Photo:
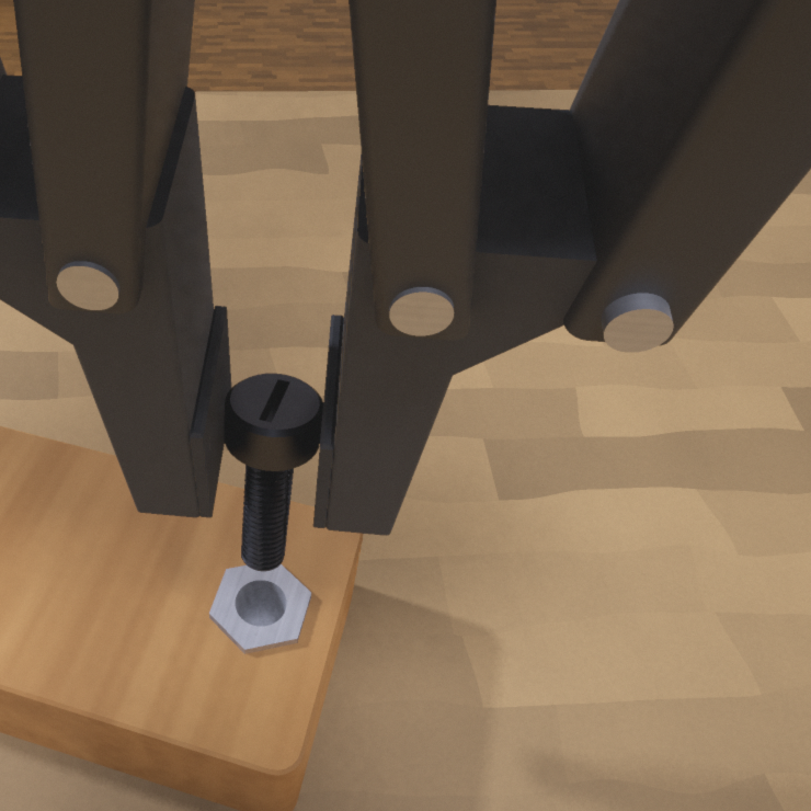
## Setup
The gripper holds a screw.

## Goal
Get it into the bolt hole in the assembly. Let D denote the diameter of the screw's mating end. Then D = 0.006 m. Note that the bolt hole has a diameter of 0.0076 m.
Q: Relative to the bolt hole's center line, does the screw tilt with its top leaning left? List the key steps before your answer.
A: Tip at (262, 555)
20 mm back along its center line: (271, 445)
If it were straight, that would be at (265, 464)
The difference has a component of 5.9 px right
At about 8.48 px/mm, that's 5.9 / 8.48 = 0.7 mm
Its top leans asin(0.7 / 20) = 2° that way, so its tip points left
=> no

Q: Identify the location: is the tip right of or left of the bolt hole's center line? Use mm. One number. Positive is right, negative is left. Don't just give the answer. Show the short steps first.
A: Tip at (262, 555), bolt hole at (260, 602)
Gap along the axis ≈ 13.2 mm
Pushed straight in, it lands at (261, 603)
Its miss has a component of 0.7 px right
Scale that way ≈ 6.83 px/mm
Offset = 0.7 / 6.83 = 0.1 mm
=> 0.1

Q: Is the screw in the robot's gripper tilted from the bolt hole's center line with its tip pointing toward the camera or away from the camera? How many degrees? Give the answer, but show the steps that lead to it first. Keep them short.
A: Tip at (262, 555)
20 mm back along its center line: (271, 445)
If it were straight, that would be at (265, 464)
The difference has a component of 21.1 px away from the camera
At about 6.67 px/mm, that's 21.1 / 6.67 = 3.2 mm
Its top leans asin(3.2 / 20) = 9° that way, so its tip points toward the camera
=> 9° toward

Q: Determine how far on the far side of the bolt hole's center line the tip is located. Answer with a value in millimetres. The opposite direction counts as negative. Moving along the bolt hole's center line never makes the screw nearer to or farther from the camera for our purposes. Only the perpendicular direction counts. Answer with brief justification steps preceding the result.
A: Tip at (262, 555), bolt hole at (260, 602)
Gap along the axis ≈ 13.2 mm
Pushed straight in, it lands at (261, 603)
Its miss has a component of 0.3 px toward the camera
Scale that way ≈ 6.14 px/mm
Offset = 0.3 / 6.14 = 0.0 mm
=> 0.0
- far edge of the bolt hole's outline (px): (261, 580)
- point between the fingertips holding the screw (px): (270, 458)
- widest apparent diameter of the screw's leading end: 43 px
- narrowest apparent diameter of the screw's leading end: 33 px
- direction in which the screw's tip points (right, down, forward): [-0.06, 0.76, 0.65]
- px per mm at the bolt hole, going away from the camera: 6.1
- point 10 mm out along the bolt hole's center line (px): (261, 567)
